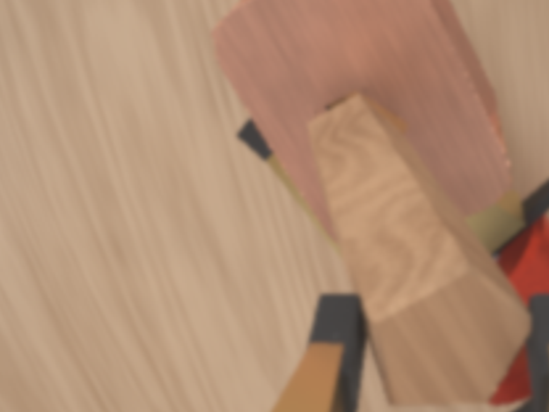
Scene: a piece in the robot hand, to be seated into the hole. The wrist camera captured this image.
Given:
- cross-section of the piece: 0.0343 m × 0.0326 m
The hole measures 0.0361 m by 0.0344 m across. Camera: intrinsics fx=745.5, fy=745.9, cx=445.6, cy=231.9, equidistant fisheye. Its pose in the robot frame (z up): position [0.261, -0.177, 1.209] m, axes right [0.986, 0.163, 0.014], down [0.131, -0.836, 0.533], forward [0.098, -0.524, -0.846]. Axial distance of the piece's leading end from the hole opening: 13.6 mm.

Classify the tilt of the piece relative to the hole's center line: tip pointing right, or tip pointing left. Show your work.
Tip at (351, 141)
50 mm back along its center line: (375, 189)
If it were straight, that would be at (336, 212)
The difference has a component of 33.3 px right
At about 3.33 px/mm, that's 33.3 / 3.33 = 10.0 mm
Its tail end leans asin(10.0 / 50) = 12° that way, so its tip points left
=> left

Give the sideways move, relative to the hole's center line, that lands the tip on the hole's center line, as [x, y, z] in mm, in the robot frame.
[1.8, -2.3, 0.0]

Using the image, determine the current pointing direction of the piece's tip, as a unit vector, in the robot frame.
[-0.22, -0.17, -0.96]

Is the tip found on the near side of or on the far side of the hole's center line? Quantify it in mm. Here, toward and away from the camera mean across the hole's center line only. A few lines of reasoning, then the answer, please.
Tip at (351, 141), hole at (359, 132)
Gap along the axis ≈ 13.6 mm
Pushed straight in, it lands at (355, 126)
Its miss has a component of 5.1 px to the near side
Scale that way ≈ 2.41 px/mm
Offset = 5.1 / 2.41 = 2.1 mm
=> near side, 2.1 mm

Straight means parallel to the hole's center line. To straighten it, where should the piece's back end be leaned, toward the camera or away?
It should be leaned away from the camera.

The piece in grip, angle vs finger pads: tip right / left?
left

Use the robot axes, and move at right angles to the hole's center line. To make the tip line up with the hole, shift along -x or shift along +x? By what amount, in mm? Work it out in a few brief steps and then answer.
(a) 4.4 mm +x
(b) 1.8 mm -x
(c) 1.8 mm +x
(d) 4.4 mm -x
Move right ≈ 2.0 mm, along [1.00, -0.09, 0.00]
Move to the far side ≈ 2.1 mm, along [-0.09, -1.00, 0.00]
x: 2.0 × 1.0 + 2.1 × -0.09 = 1.8 mm
=> c

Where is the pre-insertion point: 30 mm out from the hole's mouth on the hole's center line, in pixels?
(351, 168)

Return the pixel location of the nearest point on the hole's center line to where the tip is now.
(356, 147)
